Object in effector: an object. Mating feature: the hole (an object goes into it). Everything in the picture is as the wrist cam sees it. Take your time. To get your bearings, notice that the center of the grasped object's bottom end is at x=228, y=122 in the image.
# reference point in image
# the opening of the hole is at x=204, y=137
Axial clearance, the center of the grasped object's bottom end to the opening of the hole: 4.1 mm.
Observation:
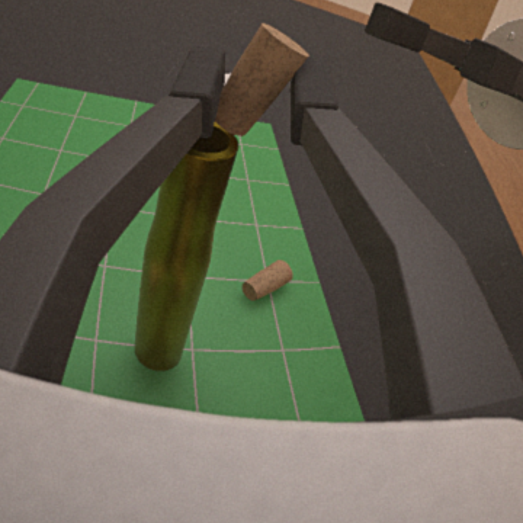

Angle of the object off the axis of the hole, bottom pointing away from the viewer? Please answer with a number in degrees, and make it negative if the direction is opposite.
-8

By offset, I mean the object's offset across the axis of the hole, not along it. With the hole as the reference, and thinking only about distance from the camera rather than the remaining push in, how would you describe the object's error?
Further from the camera than the target
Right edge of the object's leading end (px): x=246, y=133
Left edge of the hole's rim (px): x=179, y=130
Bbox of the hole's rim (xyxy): [178, 122, 230, 153]
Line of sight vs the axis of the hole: 56°
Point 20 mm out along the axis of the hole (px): x=220, y=75
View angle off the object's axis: 69°
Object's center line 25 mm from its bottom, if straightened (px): x=250, y=44
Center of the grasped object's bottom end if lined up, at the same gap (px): x=207, y=125
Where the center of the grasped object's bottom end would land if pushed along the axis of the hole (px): x=225, y=133
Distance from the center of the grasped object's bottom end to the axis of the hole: 0.0073 m
